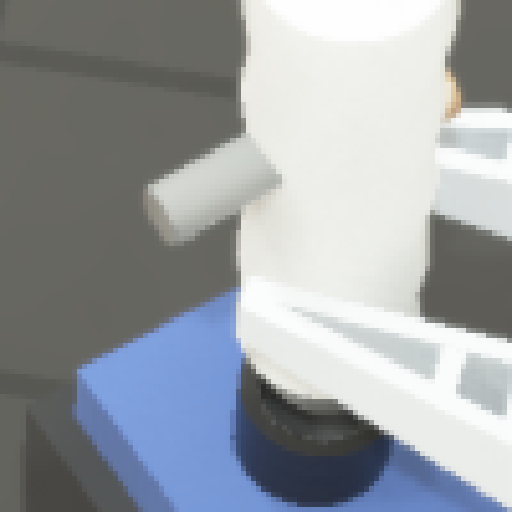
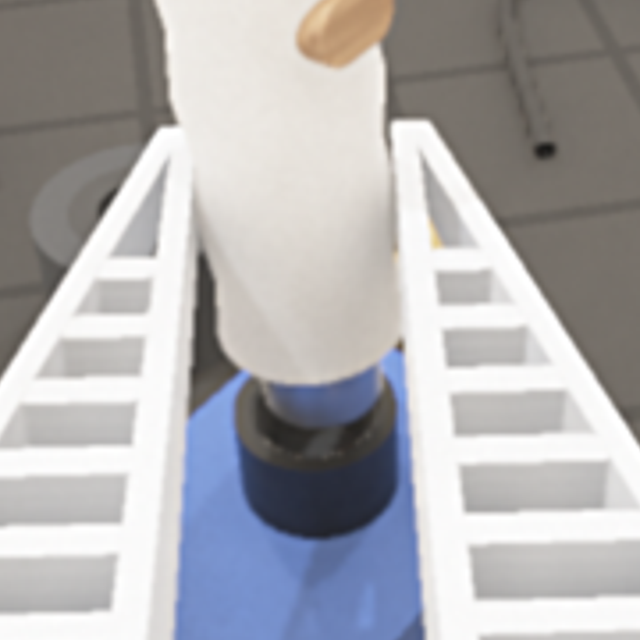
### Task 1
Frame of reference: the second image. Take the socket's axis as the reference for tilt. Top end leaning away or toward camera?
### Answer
away
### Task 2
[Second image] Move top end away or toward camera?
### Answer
toward
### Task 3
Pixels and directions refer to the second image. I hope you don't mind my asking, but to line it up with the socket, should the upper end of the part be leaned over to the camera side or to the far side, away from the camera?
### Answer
Camera side
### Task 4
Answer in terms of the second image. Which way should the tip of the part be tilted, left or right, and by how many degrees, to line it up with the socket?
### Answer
Left, 3 degrees
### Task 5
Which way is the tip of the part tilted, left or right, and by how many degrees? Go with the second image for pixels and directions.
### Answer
Right, 3 degrees
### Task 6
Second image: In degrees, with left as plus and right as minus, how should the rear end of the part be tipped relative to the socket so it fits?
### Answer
-3°
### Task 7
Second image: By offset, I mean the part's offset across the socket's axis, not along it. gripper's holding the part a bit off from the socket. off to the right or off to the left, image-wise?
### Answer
to the right
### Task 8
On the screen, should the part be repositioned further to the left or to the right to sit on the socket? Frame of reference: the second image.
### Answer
It should be repositioned further to the left.
